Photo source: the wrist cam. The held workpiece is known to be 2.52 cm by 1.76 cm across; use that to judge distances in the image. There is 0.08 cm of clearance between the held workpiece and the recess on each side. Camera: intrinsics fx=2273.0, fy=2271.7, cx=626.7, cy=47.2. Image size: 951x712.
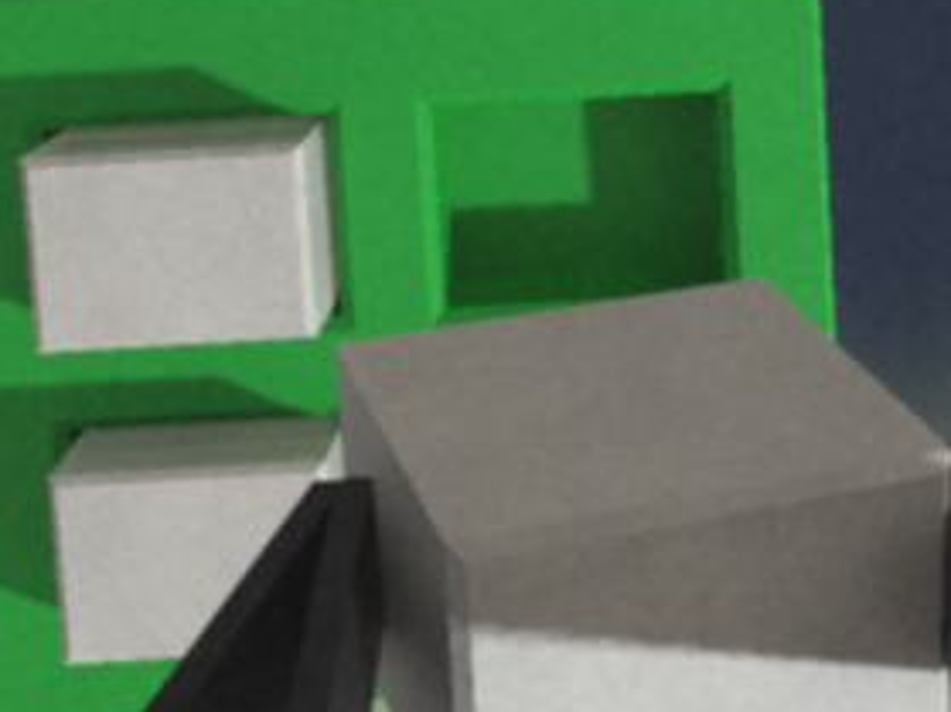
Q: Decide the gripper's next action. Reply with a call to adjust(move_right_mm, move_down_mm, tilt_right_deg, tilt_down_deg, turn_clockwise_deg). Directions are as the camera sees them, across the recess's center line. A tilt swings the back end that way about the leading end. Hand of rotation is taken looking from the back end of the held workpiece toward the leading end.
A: adjust(0.2, 1.4, -18, -8, 0)
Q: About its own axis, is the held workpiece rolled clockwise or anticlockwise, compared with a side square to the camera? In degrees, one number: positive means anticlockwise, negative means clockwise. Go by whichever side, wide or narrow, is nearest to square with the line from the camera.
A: -30
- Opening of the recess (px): [579, 202]
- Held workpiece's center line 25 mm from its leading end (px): [712, 665]
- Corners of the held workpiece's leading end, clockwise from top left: [347, 350], [745, 286], [749, 535], [364, 610]
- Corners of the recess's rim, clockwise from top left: [429, 109], [717, 92], [727, 295], [443, 311]
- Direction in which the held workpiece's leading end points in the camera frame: [-0.32, -0.25, 0.91]
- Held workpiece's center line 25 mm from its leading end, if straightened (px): [544, 603]
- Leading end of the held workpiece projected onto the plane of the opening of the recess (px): [577, 188]
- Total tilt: 20°
